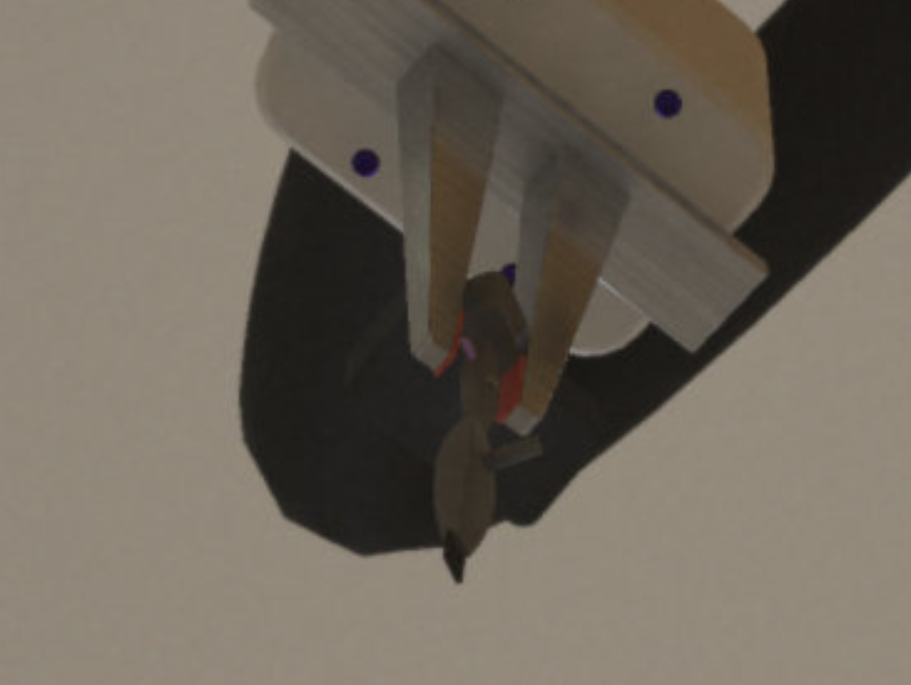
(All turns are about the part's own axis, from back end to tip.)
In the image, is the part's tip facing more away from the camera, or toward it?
Toward
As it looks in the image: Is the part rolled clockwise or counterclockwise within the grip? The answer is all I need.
Clockwise
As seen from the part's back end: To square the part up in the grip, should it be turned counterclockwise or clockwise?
Clockwise
